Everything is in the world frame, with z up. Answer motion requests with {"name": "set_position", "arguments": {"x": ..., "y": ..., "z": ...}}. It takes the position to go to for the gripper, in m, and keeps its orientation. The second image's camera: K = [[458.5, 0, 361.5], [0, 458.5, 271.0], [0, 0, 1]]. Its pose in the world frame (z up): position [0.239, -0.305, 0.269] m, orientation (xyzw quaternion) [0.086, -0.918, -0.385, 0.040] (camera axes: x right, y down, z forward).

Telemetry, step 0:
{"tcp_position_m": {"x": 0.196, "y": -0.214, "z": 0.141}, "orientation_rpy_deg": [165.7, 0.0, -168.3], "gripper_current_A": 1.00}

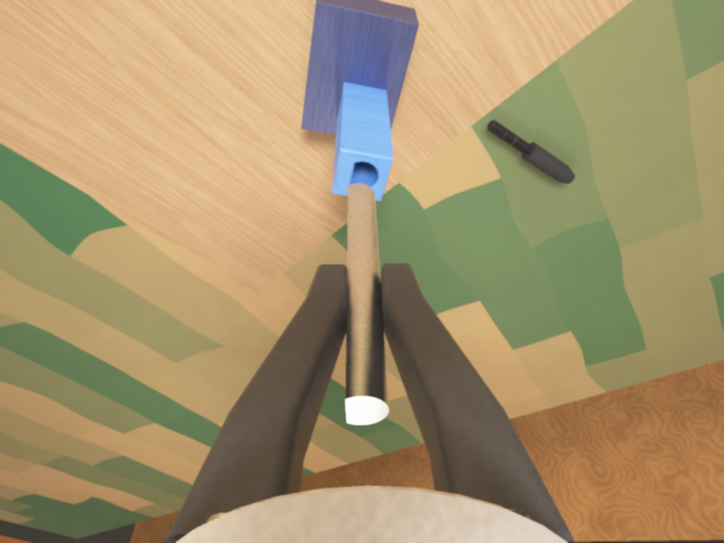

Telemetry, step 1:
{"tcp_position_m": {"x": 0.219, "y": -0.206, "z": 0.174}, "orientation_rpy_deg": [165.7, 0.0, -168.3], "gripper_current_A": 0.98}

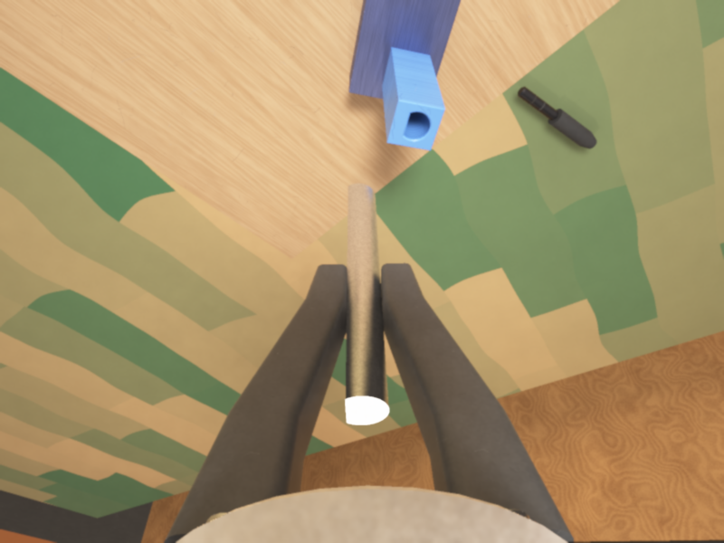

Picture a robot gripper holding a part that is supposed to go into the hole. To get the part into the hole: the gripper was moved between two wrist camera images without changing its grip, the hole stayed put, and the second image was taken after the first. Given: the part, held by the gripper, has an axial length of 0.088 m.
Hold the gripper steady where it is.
{"name": "set_position", "arguments": {"x": 0.219, "y": -0.206, "z": 0.174}}
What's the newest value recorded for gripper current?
0.98 A
